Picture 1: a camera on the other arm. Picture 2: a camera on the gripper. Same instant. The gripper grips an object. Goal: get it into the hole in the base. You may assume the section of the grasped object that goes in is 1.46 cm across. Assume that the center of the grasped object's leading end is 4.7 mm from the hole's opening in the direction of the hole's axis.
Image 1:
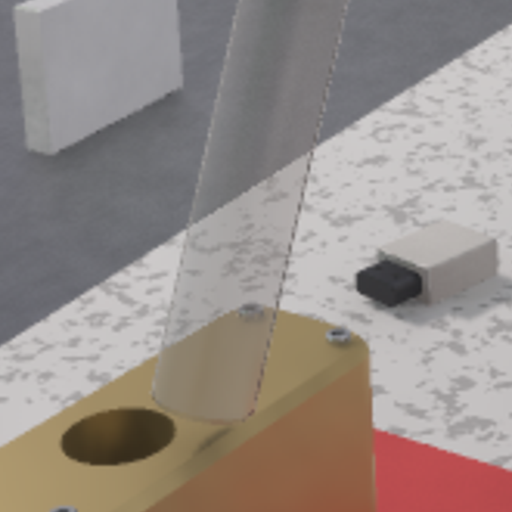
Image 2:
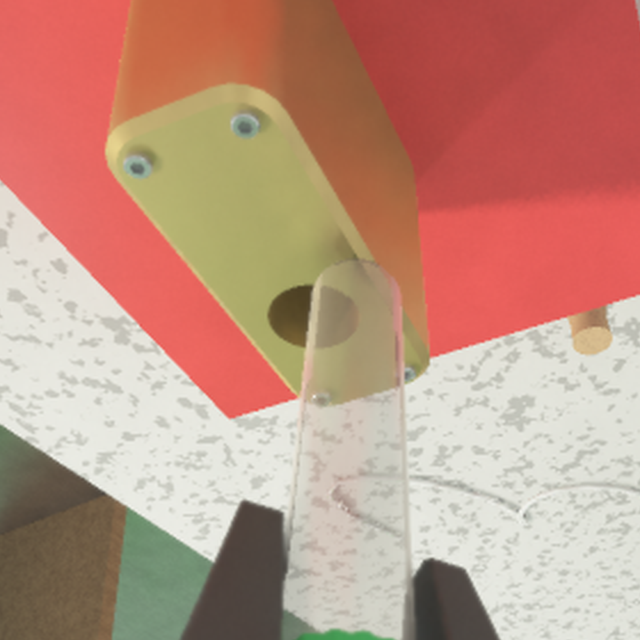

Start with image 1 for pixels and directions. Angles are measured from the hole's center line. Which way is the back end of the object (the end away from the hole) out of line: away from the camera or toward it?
Away from the camera

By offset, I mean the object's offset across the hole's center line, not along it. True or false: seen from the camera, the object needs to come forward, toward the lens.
False

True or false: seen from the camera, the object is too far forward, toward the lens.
True

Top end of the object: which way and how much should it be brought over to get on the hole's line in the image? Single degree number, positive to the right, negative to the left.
-17°

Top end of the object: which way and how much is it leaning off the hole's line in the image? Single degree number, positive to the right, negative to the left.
17°
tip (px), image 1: (201, 407)
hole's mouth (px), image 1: (118, 436)
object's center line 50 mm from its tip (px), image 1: (280, 58)
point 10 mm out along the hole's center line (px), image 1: (112, 371)
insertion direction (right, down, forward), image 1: [0.01, 0.96, 0.28]
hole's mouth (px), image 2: (314, 317)
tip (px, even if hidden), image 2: (357, 297)
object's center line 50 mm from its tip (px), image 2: (350, 480)
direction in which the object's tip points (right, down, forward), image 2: [-0.08, -0.63, 0.77]
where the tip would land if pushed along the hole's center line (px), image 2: (356, 277)
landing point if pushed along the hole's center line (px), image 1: (204, 437)

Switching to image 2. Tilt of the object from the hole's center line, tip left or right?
right

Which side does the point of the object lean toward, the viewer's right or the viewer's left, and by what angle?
The viewer's right, 2°
